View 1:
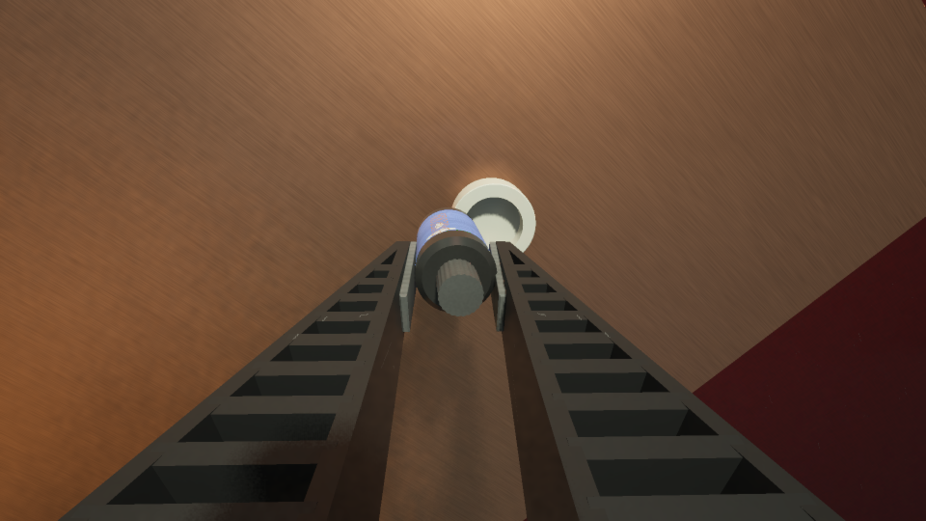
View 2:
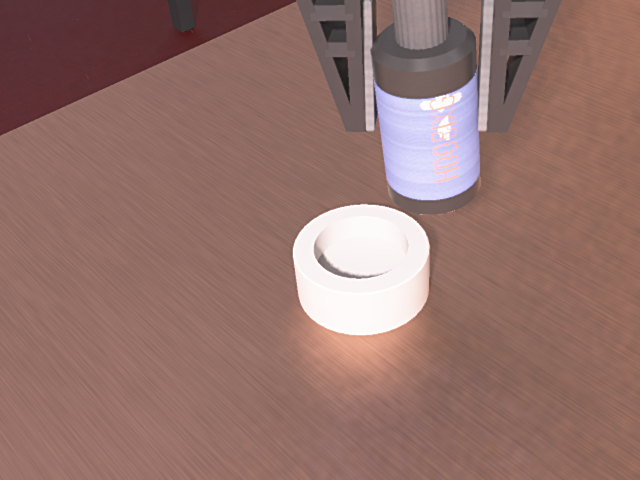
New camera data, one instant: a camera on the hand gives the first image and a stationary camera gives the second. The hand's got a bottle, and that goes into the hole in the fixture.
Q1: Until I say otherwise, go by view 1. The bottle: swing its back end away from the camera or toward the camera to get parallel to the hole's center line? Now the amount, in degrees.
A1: 1.1° away
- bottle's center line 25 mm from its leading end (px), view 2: (427, 111)
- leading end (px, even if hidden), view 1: (447, 236)
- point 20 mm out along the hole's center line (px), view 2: (357, 191)
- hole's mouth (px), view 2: (360, 246)
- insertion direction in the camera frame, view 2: [0.08, 0.76, 0.65]
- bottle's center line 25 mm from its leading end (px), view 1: (451, 255)
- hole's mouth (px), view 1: (493, 226)
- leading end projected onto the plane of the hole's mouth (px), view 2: (433, 253)
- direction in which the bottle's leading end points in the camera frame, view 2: [0.16, 0.73, 0.66]
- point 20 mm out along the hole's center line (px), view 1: (498, 240)
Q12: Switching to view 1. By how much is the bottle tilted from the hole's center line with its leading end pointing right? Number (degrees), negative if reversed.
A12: -4.3
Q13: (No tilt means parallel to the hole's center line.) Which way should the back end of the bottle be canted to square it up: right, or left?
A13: It should be canted left.
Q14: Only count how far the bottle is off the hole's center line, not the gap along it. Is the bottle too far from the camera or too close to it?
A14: Too close to the camera, by 6.4 mm.
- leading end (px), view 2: (434, 190)
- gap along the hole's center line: 22.6 mm
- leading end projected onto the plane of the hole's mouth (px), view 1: (447, 221)
